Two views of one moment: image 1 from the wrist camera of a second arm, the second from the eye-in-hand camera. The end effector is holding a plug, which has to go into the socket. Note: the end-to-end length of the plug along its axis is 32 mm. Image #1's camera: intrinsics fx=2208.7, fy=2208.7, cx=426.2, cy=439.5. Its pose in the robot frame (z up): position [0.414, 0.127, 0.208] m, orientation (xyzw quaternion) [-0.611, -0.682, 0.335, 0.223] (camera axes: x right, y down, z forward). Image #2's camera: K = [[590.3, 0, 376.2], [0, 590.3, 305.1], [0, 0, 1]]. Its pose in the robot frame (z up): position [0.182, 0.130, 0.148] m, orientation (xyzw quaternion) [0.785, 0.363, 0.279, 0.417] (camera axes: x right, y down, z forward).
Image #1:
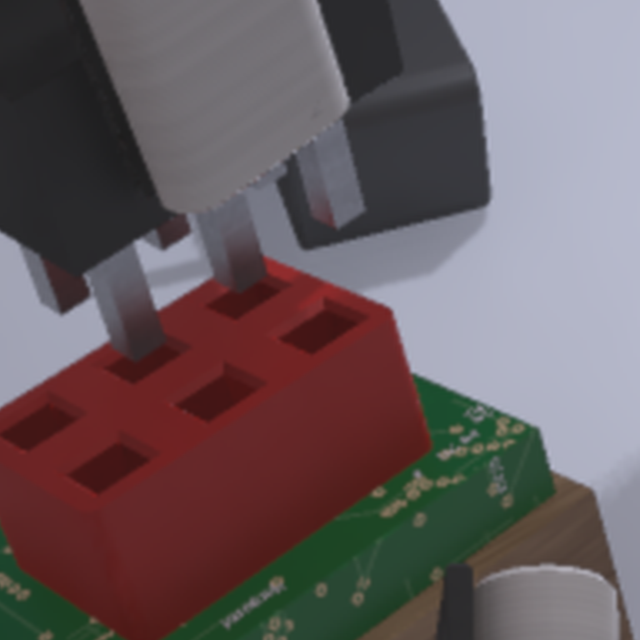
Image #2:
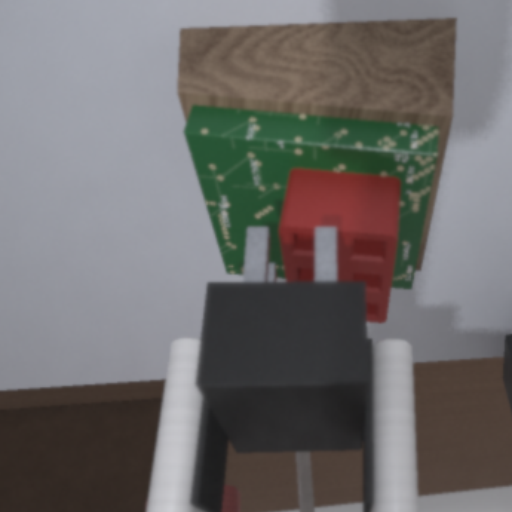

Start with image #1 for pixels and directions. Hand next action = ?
Swing the plug's rear end 6° away from the viewer, pivoting on its leading end. Move the plug 5.8 mm to the left and 11.4 mm toward the viewer. Then push it straight in.
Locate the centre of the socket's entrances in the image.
[177, 373]
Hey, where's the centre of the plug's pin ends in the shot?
[203, 256]
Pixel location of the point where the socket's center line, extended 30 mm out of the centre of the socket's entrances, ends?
[70, 77]
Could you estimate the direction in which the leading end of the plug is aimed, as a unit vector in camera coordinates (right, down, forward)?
[0.19, 0.75, 0.63]
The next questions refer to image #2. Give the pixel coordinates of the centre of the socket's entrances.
[338, 280]
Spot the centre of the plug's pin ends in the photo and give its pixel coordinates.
[297, 268]
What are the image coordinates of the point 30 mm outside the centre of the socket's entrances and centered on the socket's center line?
[322, 411]
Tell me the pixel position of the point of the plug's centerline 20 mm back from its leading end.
[294, 361]
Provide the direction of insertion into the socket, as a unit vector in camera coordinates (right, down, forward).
[0.07, -0.86, 0.51]
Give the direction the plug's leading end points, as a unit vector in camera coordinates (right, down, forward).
[-0.04, -0.88, 0.48]
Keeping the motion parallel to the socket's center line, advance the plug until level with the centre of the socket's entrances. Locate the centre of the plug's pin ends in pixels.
[300, 249]
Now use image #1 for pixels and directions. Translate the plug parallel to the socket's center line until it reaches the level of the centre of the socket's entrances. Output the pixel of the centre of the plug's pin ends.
[217, 297]
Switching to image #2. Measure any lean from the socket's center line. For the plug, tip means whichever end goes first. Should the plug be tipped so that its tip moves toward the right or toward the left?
Its tip should move toward the right.
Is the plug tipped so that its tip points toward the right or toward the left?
Its tip points toward the left.
